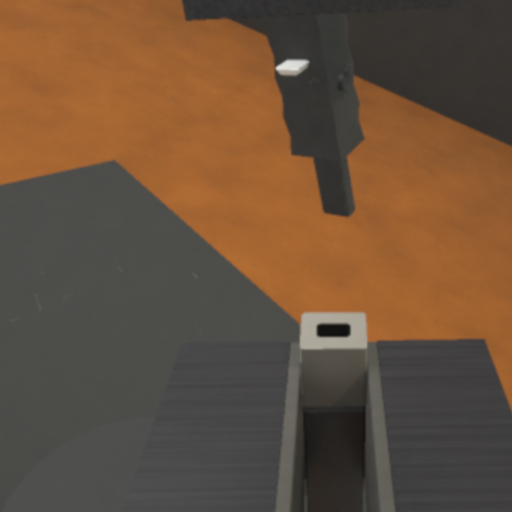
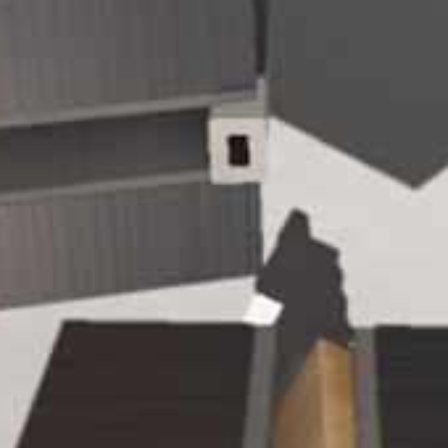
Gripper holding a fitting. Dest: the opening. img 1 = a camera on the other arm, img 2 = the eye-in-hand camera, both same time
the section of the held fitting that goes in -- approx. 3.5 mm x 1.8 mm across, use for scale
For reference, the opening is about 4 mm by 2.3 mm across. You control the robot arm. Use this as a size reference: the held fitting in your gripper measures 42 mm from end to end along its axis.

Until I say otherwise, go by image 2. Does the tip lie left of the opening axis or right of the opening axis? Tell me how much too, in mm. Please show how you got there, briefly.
Tip at (292,225), opening at (238,151)
Gap along the axis ≈ 12.8 mm
Pushed straight in, it lands at (290,155)
Its miss has a component of 52.3 px right
Scale that way ≈ 9.67 px/mm
Offset = 52.3 / 9.67 = 5.4 mm
So: Right, 5.4 mm
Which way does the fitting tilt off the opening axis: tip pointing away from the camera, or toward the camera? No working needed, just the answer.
Away
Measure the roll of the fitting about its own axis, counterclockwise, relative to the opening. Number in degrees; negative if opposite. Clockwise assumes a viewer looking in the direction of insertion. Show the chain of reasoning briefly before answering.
Across its tip, its midline runs from (284,221) to (301,229)
Matched to the opening, that would run from (283,226) to (302,225)
So it's rolled about 29° clockwise
So: -29
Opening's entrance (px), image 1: (333,330)
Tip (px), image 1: (339,211)
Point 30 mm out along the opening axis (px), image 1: (330,87)
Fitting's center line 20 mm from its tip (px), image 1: (309,40)
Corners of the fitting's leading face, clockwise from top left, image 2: (293,206), (310,214), (292,245), (275,237)
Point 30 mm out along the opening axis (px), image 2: (228,343)
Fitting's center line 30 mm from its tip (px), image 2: (309,418)
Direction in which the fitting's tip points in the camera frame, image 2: [-0.08, -0.24, 0.97]
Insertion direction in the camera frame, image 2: [-0.06, -0.38, 0.92]
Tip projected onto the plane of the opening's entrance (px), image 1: (339,299)
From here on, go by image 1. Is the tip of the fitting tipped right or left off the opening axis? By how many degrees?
Right, 8°
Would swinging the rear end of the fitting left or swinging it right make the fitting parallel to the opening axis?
Right
